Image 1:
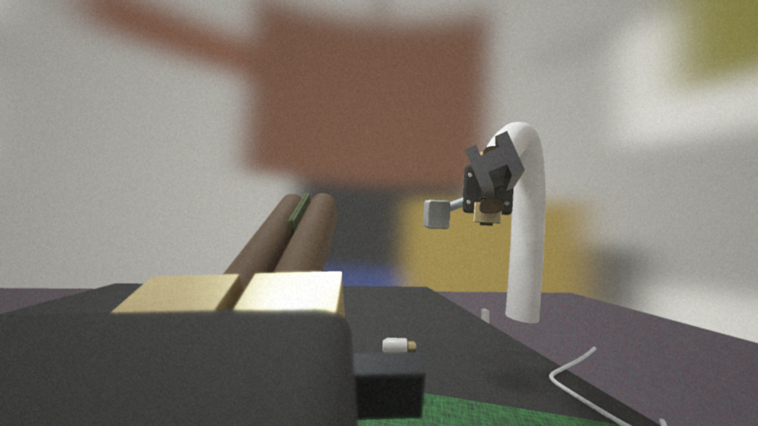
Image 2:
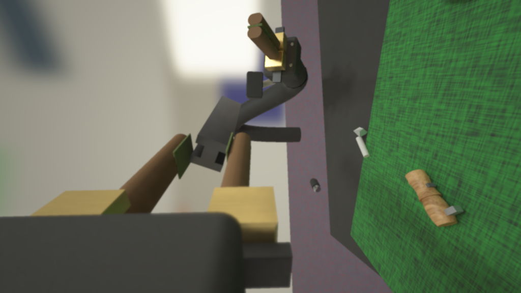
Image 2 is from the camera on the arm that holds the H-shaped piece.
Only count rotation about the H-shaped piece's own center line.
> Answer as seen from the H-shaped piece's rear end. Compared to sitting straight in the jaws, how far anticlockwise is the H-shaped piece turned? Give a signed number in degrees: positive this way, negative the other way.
-24
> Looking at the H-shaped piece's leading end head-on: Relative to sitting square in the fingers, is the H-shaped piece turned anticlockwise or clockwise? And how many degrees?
anticlockwise, 24°
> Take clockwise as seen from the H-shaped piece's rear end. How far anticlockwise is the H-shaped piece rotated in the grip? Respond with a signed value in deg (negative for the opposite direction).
-24
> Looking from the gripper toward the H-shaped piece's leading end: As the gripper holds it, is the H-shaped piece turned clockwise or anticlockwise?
clockwise
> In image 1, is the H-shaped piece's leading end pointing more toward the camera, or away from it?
toward
